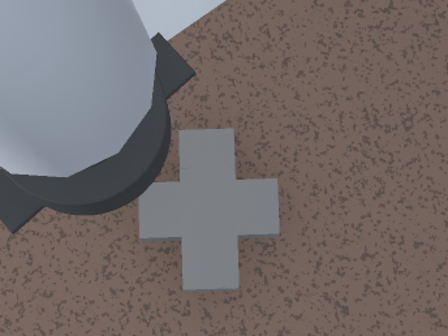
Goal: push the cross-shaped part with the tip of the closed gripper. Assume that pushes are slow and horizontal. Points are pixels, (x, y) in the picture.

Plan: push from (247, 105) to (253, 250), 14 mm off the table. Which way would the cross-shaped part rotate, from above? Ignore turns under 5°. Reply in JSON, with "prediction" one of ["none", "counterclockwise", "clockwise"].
{"prediction": "clockwise"}

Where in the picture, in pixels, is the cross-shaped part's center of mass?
(209, 210)

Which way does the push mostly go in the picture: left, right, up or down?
down
